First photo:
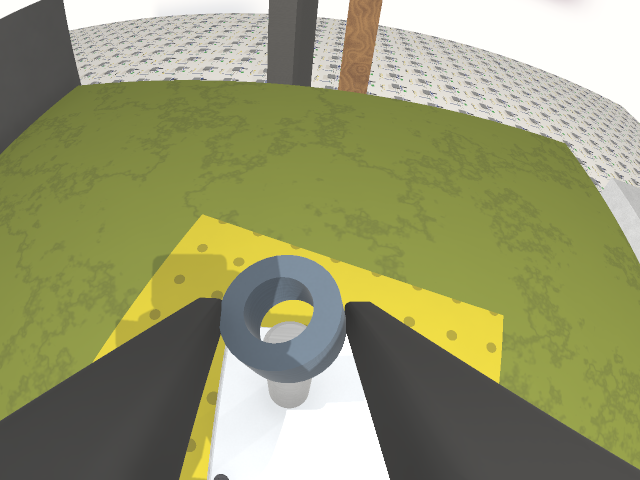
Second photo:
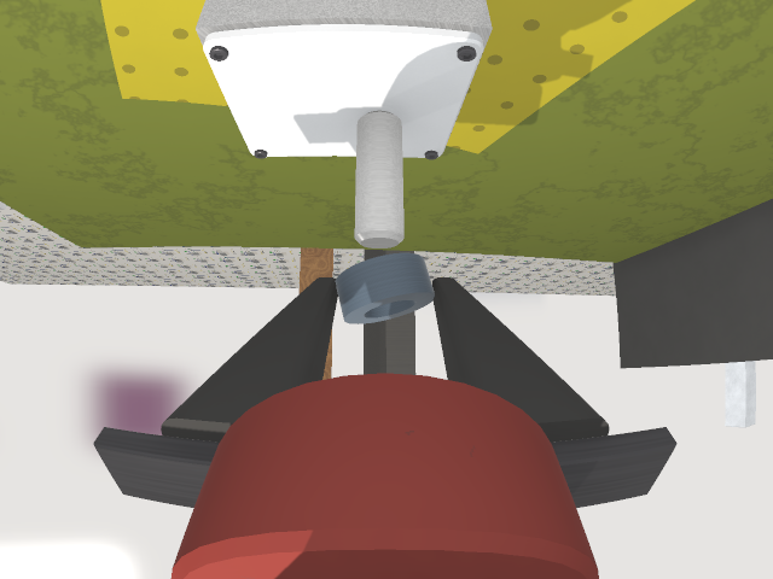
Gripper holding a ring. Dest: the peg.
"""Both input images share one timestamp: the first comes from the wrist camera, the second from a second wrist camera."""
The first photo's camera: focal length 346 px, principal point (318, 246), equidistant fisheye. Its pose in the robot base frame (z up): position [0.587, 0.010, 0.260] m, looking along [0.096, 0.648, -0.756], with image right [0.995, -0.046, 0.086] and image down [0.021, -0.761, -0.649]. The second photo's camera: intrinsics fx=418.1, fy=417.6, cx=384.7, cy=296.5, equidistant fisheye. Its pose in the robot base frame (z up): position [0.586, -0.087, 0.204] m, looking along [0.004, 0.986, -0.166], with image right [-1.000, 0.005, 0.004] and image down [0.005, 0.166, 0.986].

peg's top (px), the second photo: (379, 243)
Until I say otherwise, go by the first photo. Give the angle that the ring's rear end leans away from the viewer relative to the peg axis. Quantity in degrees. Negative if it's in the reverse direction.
-6
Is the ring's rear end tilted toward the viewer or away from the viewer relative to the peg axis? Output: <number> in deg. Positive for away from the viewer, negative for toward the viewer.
-6
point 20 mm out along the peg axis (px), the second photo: (379, 298)
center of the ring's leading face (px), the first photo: (290, 328)
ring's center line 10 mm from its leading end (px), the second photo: (387, 298)
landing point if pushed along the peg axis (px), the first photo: (289, 343)
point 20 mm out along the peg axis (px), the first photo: (291, 311)
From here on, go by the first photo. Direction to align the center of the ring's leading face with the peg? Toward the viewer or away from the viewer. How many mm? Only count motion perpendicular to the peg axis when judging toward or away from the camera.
0.2 mm away
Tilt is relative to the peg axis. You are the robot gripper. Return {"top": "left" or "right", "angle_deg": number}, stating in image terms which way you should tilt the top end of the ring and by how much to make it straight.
{"top": "right", "angle_deg": 14}
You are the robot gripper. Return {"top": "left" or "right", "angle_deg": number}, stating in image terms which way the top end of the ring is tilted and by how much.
{"top": "left", "angle_deg": 14}
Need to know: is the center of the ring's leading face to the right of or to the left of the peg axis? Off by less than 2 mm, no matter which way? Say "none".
none
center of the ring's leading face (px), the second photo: (380, 272)
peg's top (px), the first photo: (290, 343)
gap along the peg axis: 10.6 mm
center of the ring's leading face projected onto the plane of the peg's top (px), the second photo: (379, 243)
